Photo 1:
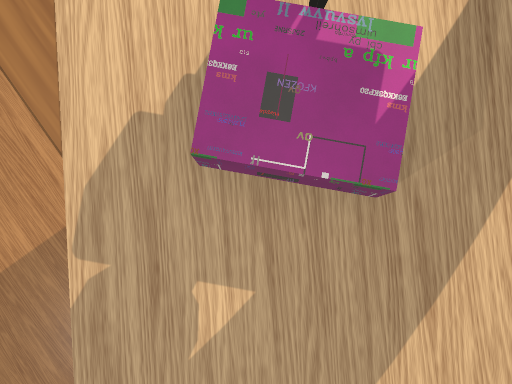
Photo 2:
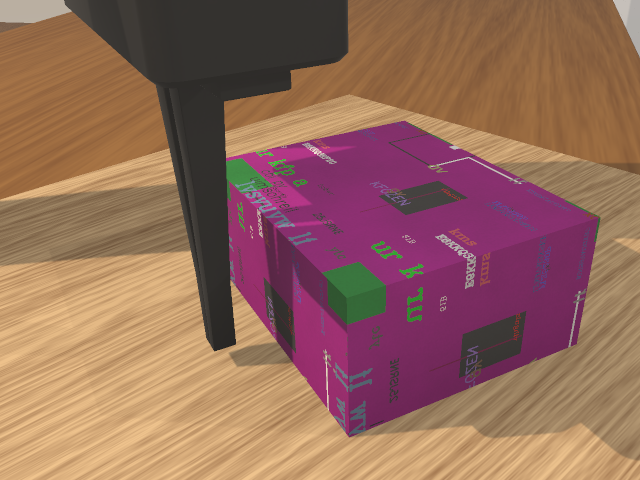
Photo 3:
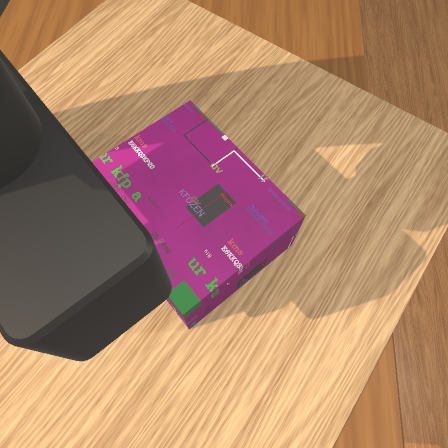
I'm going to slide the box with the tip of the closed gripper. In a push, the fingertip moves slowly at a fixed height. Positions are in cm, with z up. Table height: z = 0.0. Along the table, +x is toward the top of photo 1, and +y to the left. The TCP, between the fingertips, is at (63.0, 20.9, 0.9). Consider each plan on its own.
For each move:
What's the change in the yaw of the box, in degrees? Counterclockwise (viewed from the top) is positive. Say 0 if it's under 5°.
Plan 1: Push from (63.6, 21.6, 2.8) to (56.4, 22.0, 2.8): 0
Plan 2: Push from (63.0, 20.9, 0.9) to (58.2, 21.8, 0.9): 0
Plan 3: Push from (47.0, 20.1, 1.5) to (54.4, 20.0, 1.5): 12
